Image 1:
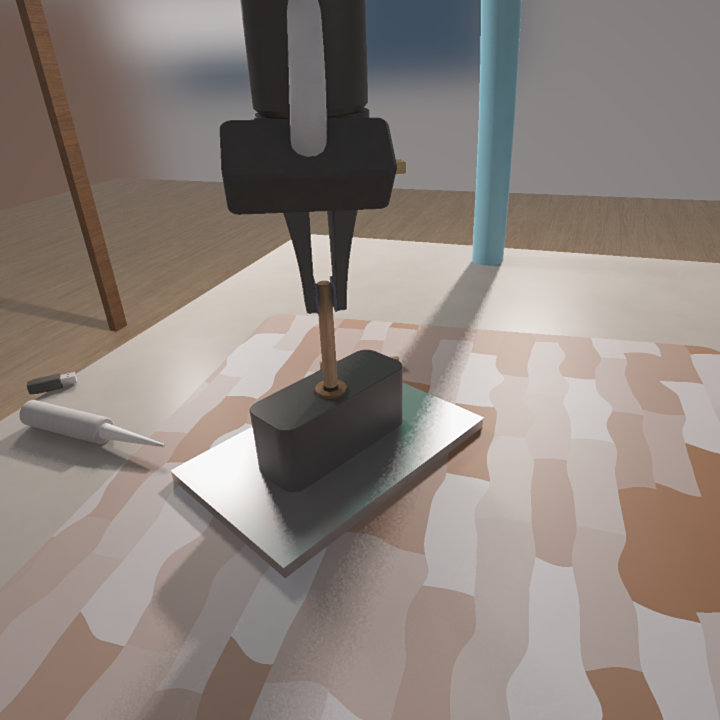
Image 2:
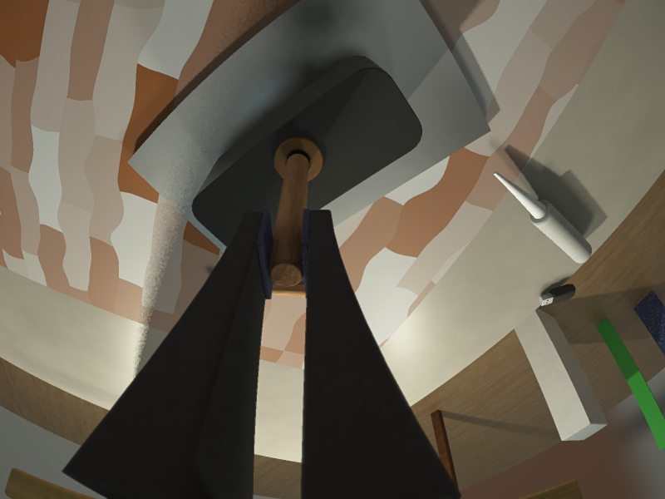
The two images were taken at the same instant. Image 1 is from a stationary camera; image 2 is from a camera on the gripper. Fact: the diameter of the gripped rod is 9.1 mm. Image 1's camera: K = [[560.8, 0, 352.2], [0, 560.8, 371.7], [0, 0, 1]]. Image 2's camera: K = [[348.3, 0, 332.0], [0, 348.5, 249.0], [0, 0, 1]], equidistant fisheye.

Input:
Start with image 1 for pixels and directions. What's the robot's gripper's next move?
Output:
It's lined up and straight, so push it straight in.
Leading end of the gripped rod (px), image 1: (330, 385)
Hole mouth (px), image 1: (330, 387)
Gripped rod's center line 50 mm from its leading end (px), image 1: (325, 313)
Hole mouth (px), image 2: (298, 161)
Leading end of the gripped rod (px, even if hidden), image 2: (297, 163)
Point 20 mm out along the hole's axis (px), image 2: (295, 182)
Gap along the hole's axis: 1.3 mm
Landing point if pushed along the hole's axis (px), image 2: (297, 162)
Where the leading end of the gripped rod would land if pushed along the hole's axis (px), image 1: (331, 386)
